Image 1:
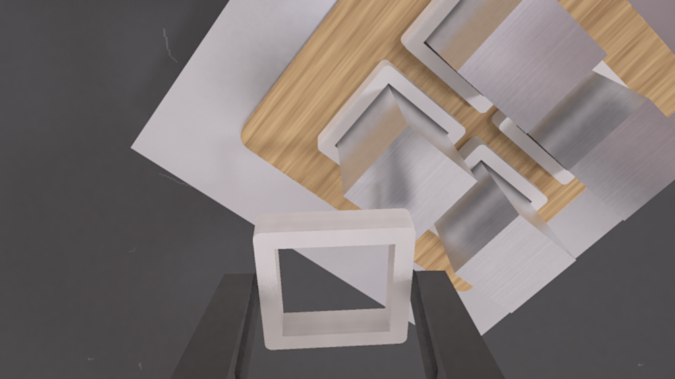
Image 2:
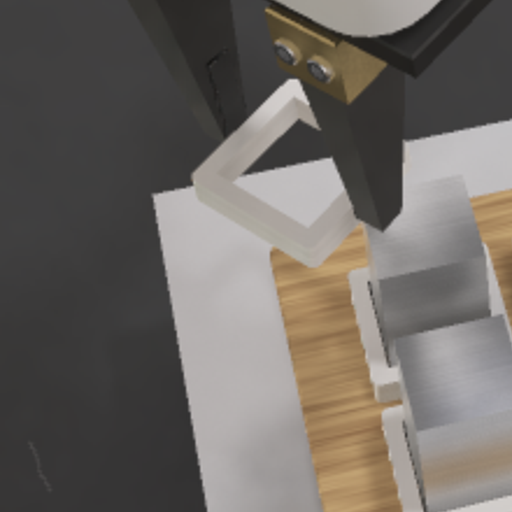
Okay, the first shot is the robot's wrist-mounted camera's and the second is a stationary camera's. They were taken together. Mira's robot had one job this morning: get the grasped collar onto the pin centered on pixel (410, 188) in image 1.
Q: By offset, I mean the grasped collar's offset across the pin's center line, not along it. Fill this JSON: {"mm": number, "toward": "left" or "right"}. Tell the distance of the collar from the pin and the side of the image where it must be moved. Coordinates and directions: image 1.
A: {"mm": 22.2, "toward": "right"}
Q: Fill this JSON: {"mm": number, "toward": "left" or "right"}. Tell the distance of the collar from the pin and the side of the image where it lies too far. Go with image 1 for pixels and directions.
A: {"mm": 22.2, "toward": "left"}
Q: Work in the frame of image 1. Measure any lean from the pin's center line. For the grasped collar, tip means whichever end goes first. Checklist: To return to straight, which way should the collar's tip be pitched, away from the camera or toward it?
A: The tip should be pitched 2.1° away from the camera.
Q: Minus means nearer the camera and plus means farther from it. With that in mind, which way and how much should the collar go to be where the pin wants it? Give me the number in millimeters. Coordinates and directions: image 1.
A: -9.2 mm
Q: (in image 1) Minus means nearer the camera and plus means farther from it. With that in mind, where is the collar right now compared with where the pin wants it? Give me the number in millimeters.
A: +9.2 mm
